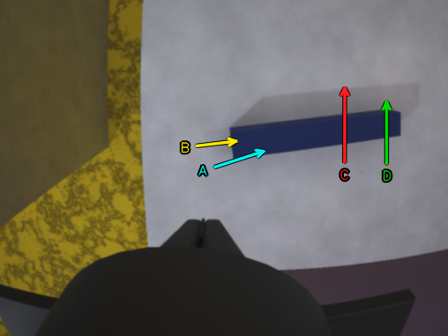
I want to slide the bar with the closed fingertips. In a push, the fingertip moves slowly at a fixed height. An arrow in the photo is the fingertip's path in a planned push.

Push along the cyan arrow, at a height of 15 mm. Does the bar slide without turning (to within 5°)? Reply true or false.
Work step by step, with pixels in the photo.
The push goes from [214, 167] to [263, 151].
In the photo, it goes mostly right.
The center of mass is at [319, 131].
The push's line passes through the center of mass.
Pushing right, through the center of mass, slides it with almost no turn.
Answer: true
